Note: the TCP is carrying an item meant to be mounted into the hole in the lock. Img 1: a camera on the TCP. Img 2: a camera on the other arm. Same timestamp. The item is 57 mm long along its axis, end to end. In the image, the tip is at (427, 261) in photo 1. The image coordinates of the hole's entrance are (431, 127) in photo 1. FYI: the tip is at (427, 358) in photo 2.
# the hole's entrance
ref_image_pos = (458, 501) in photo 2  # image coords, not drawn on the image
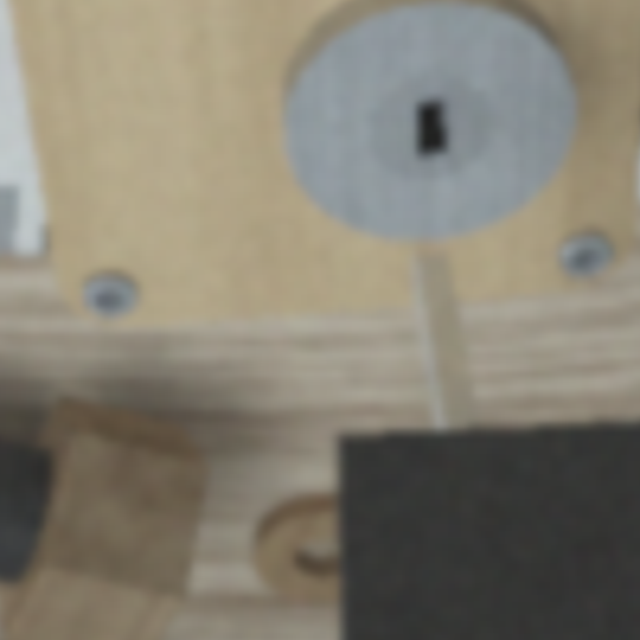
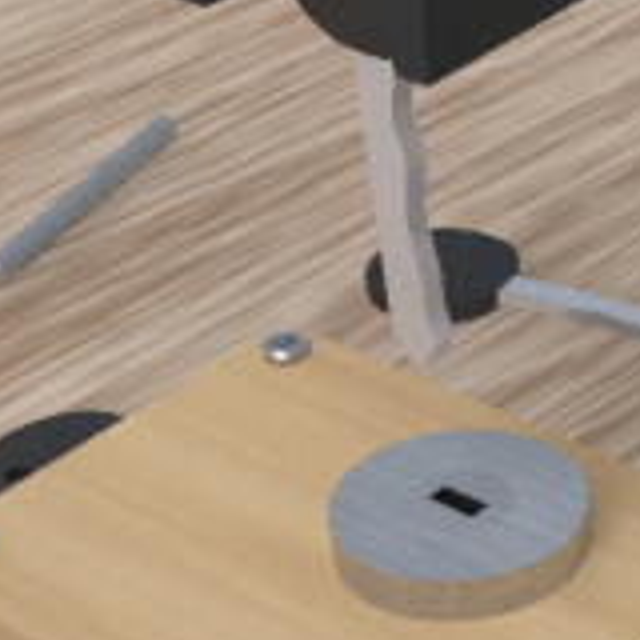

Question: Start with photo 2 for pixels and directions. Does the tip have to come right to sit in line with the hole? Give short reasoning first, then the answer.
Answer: Tip at (427, 358), hole at (458, 501)
Gap along the axis ≈ 19.0 mm
Pushed straight in, it lands at (441, 512)
Its miss has a component of 17.3 px left
Scale that way ≈ 9.53 px/mm
Offset = 17.3 / 9.53 = 1.8 mm
Answer: yes

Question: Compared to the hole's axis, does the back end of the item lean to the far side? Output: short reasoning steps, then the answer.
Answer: If it were straight, the item would be seen about 58° from end-on
It's seen about 60° from end-on
Its back end leans 60 - 58 = 2° to the far side, so its tip points to the near side
Answer: yes

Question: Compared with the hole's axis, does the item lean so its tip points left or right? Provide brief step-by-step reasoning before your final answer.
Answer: Tip at (427, 358)
30 mm back along its center line: (389, 82)
If it were straight, that would be at (402, 86)
The difference has a component of 13.4 px left
At about 10.72 px/mm, that's 13.4 / 10.72 = 1.2 mm
Its back end leans asin(1.2 / 30) = 2° that way, so its tip points right
Answer: right

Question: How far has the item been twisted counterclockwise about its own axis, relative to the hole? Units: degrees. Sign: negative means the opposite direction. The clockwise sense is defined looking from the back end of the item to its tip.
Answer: -2
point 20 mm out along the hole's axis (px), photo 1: (457, 266)
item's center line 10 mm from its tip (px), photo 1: (440, 335)
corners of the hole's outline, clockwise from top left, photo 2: (426, 498), (444, 485), (490, 505), (472, 518)
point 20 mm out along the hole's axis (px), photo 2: (444, 340)
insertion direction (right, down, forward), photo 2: [0.04, 0.83, 0.56]
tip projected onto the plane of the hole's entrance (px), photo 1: (404, 129)
